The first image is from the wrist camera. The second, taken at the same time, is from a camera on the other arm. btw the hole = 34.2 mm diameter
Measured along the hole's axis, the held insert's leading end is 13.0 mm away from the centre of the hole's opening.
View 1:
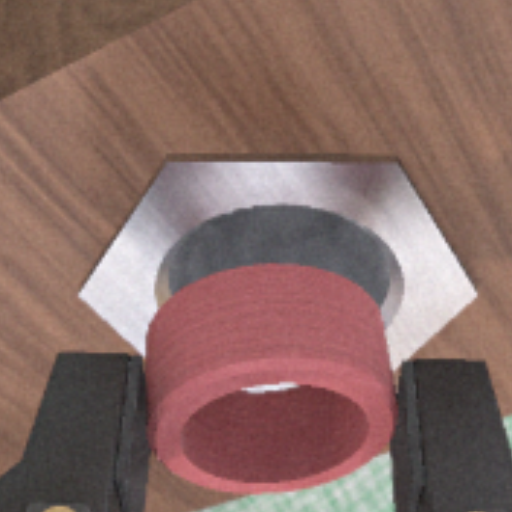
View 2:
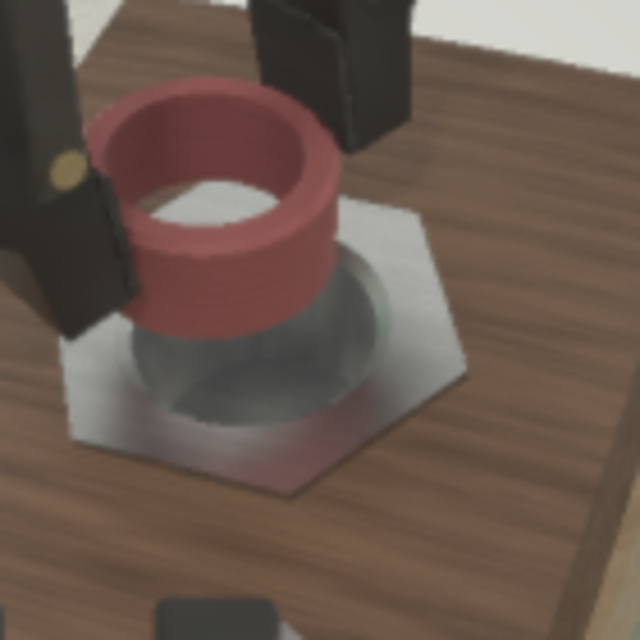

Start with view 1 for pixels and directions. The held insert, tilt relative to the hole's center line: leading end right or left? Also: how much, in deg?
Left, 3.8°
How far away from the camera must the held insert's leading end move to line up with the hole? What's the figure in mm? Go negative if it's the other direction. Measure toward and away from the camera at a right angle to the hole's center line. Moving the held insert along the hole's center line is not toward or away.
+4.5
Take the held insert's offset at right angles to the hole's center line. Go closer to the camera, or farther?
Farther.
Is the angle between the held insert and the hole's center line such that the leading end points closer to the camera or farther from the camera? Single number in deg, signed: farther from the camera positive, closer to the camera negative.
-2.9
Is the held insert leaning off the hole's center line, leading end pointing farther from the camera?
No
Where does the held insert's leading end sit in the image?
[265, 341]
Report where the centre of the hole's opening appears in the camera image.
[279, 295]
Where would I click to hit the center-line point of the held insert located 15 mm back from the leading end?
[274, 430]
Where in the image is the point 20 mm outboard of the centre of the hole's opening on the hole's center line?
[282, 399]
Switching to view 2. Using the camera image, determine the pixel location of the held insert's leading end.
[208, 245]
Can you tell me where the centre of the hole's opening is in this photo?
[252, 319]
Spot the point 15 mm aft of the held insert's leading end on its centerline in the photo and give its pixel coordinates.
[204, 161]
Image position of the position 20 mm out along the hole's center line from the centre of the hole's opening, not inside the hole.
[237, 215]
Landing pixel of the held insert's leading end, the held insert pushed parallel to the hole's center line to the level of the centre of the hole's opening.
[218, 310]
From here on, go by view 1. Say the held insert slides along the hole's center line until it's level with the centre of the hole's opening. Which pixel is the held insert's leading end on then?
[264, 275]
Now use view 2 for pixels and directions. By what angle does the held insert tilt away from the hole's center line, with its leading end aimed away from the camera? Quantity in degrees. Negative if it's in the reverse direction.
+0.3
